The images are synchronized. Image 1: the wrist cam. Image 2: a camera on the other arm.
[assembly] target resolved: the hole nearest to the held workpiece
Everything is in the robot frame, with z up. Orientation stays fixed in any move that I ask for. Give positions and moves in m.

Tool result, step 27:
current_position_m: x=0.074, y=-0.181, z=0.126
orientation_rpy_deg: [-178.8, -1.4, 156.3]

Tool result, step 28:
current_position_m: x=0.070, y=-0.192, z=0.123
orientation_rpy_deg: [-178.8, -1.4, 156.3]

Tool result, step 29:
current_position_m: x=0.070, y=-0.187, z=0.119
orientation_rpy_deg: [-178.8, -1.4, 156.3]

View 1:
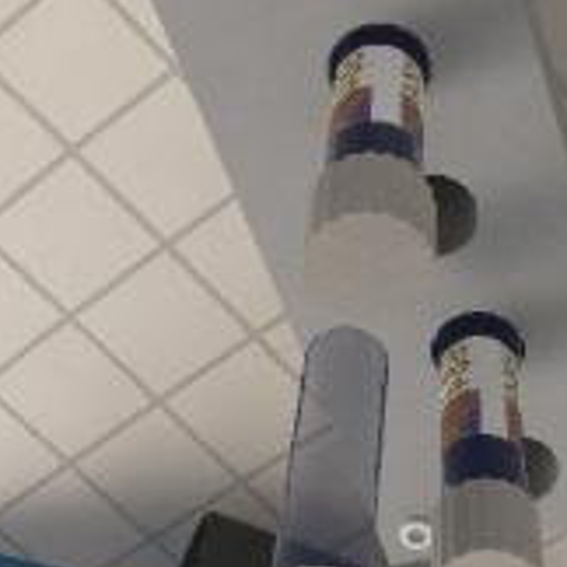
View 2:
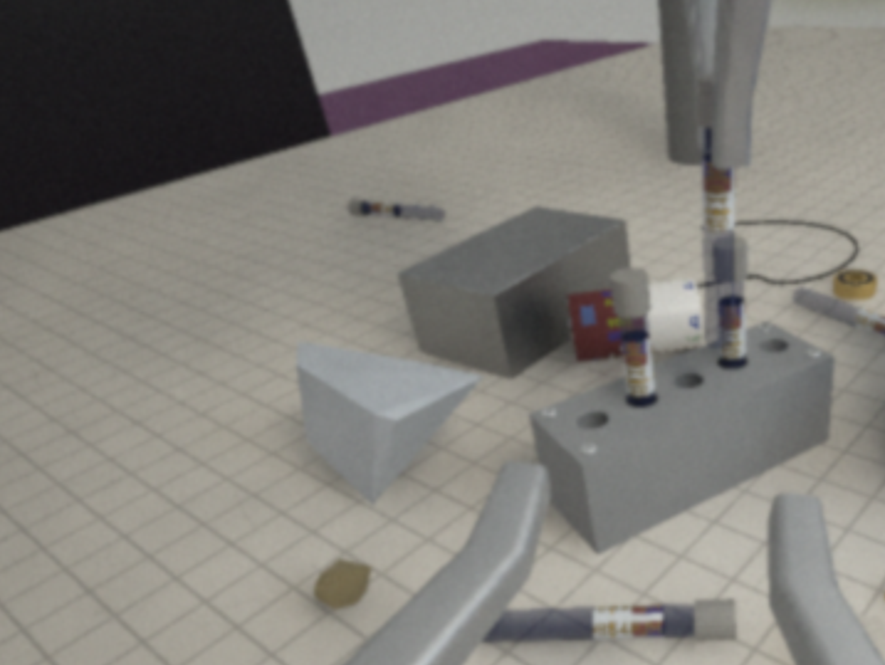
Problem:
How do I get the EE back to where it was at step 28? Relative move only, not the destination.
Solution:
x=0.000, y=-0.005, z=0.004
